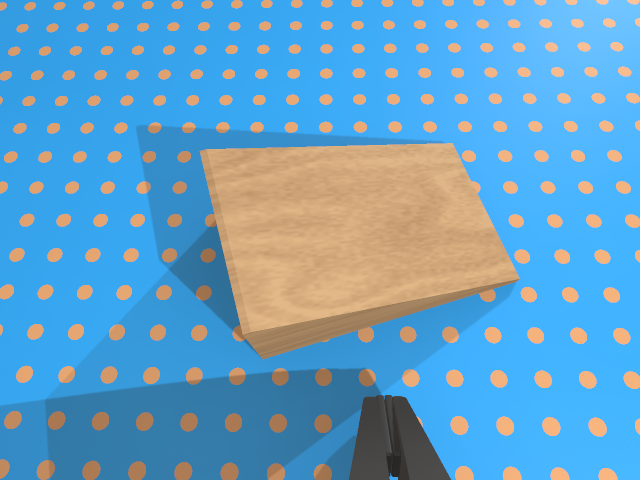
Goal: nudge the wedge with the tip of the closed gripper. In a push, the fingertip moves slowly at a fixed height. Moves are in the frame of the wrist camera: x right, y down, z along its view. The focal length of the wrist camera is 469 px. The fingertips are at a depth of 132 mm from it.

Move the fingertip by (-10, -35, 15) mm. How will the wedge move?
It slides along with almost no turn.

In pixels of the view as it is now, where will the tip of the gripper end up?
(344, 277)

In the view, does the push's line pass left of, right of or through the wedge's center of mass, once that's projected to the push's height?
Through it

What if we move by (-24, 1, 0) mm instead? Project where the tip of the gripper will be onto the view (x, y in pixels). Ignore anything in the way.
(299, 410)
